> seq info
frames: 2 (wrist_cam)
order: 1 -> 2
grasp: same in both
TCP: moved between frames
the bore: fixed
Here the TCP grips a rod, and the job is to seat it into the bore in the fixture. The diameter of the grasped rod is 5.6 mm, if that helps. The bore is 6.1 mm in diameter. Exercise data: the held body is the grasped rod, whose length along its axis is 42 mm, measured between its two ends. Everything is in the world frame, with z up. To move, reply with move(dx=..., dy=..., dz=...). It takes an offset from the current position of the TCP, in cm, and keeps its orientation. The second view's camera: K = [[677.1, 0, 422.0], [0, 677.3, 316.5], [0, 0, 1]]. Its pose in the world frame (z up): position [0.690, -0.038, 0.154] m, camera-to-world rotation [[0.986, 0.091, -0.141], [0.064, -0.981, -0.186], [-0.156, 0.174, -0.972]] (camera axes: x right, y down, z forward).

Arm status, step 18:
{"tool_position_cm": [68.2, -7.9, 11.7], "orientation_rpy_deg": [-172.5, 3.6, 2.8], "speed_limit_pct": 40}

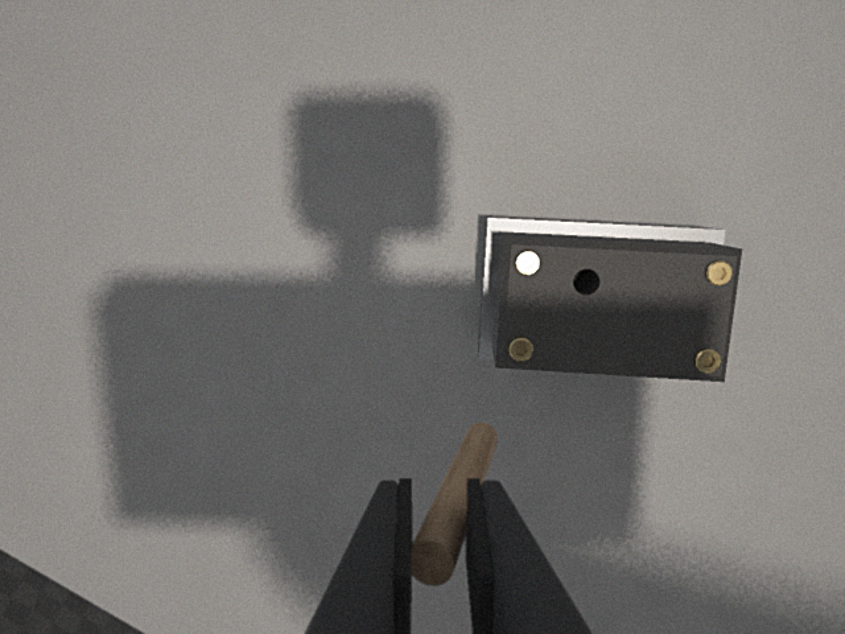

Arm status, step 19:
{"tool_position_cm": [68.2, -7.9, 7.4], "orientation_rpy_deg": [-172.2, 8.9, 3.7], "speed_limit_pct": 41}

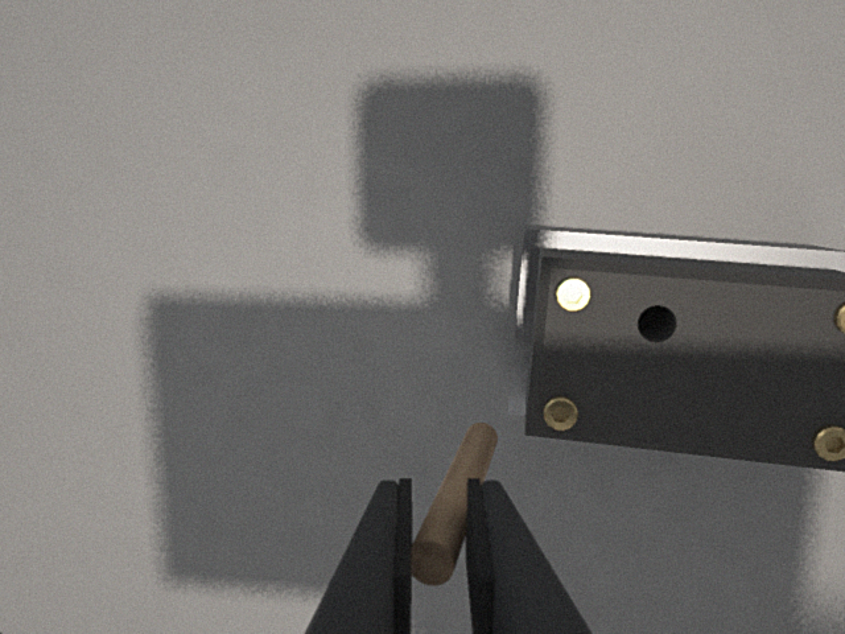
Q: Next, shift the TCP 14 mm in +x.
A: move(dx=1.4, dy=0.0, dz=0.0)
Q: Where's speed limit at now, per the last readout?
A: 41%
